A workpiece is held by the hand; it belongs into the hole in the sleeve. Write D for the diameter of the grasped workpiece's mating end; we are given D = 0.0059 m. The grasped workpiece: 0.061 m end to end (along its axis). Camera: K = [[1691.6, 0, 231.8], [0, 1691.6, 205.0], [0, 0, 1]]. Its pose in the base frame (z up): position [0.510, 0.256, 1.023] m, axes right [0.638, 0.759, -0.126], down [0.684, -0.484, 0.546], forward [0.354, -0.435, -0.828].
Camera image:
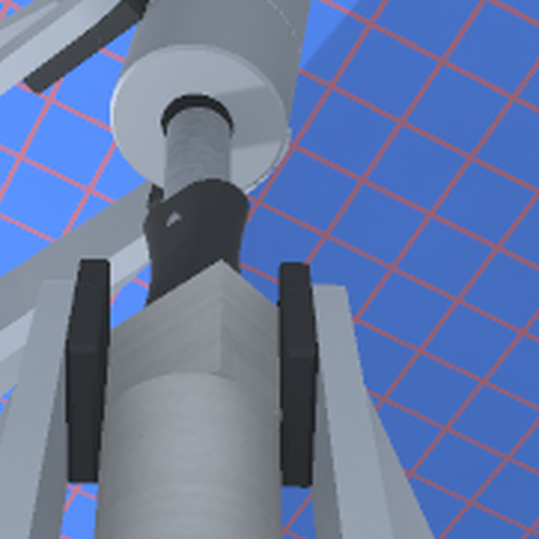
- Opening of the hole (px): (197, 125)
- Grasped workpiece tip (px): (198, 131)
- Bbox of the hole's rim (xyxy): [161, 93, 233, 156]
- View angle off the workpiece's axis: 38°
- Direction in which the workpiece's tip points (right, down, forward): [0.00, -0.66, 0.76]
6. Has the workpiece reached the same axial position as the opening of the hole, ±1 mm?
Yes
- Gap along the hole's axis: 0.6 mm
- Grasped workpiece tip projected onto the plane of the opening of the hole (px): (199, 128)
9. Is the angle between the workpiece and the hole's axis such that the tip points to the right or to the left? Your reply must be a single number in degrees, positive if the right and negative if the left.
-8
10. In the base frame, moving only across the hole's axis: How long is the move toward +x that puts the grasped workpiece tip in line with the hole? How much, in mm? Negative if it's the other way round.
-0.3
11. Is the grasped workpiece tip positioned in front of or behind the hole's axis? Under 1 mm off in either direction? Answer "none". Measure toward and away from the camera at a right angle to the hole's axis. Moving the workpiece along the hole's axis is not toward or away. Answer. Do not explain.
none
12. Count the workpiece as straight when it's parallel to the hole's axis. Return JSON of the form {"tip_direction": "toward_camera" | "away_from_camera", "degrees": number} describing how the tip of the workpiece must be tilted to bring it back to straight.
{"tip_direction": "away_from_camera", "degrees": 5}
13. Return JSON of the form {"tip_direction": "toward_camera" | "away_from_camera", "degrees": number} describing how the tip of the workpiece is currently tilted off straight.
{"tip_direction": "toward_camera", "degrees": 5}
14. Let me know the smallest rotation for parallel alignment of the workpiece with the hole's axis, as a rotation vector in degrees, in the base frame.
[1, -10, 0]
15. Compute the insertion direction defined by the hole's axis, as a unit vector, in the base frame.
[-0.01, 0.00, -1.00]
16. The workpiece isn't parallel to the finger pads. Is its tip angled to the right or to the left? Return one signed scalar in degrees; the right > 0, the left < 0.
0
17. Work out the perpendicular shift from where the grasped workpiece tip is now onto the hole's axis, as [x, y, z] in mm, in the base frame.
[-0.3, 0.1, 0.0]
